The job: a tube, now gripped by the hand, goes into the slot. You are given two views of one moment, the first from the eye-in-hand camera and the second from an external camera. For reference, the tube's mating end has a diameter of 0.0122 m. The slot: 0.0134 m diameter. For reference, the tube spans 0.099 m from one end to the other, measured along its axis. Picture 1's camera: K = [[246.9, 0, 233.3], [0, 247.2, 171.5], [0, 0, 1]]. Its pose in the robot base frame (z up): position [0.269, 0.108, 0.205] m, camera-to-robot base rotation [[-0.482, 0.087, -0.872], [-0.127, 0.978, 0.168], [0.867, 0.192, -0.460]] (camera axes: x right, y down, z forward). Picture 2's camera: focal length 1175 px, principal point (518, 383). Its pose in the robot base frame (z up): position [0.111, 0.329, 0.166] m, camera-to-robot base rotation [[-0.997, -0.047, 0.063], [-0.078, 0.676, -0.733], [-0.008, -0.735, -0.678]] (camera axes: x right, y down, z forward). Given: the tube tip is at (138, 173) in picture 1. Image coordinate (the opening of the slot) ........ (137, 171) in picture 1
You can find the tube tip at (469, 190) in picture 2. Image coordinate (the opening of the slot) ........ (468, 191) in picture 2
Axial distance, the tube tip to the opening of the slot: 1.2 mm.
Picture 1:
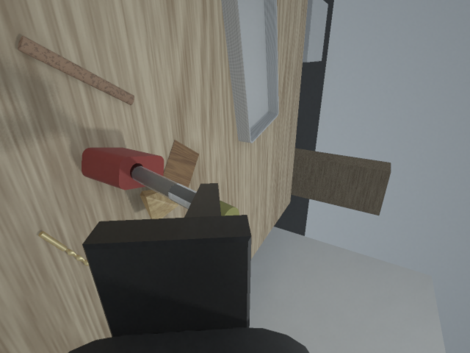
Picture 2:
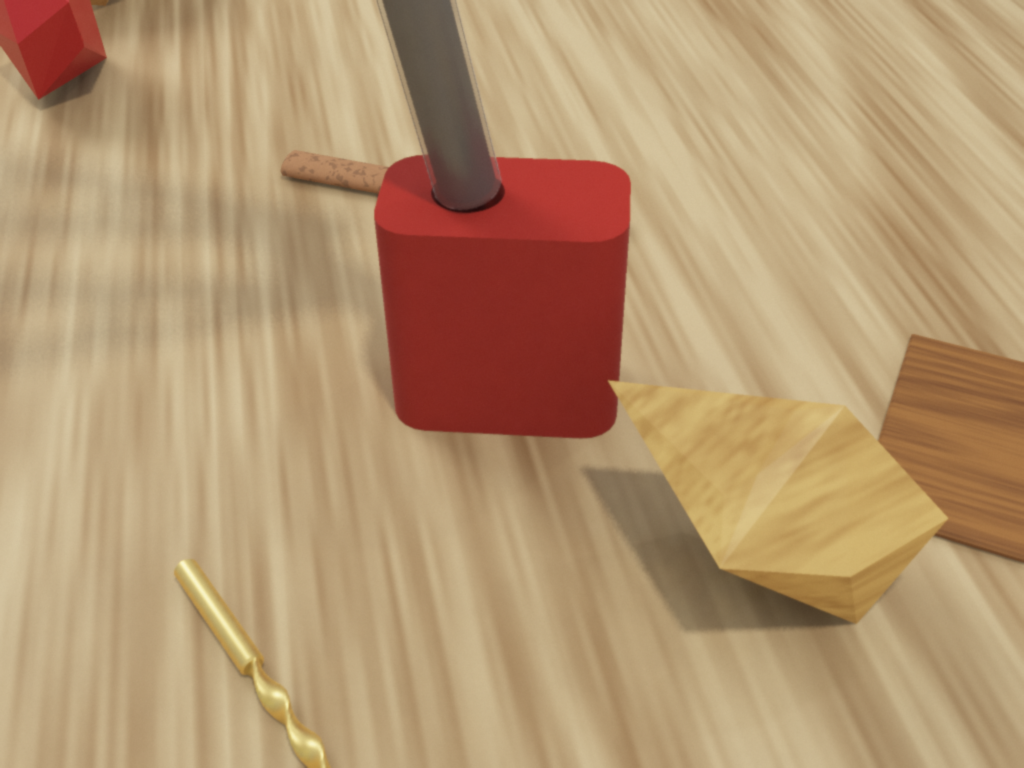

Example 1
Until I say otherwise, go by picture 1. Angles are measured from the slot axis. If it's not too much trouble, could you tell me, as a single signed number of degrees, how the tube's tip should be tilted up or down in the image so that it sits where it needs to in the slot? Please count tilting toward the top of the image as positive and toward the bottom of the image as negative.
-6°
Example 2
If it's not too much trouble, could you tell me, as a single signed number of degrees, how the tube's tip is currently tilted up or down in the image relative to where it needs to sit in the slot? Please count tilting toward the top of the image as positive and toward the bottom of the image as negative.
+6°
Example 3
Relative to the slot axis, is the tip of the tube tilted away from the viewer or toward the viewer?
Away
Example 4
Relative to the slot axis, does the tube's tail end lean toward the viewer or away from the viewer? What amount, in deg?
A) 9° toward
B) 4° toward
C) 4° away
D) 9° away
A
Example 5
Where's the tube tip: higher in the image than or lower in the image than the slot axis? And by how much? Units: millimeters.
1 mm lower
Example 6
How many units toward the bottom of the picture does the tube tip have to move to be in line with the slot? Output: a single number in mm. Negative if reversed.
-1
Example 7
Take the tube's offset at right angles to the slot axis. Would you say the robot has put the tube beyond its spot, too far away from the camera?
Yes
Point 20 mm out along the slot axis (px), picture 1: (155, 176)
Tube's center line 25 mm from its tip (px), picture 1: (156, 182)
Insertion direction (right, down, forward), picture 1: [-0.87, -0.19, 0.46]
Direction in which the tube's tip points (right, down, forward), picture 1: [-0.76, -0.26, 0.60]
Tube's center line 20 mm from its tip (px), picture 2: (442, 94)
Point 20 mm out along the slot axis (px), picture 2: (463, 91)
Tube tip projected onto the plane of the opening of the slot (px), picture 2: (469, 196)
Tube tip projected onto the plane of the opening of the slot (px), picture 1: (137, 173)
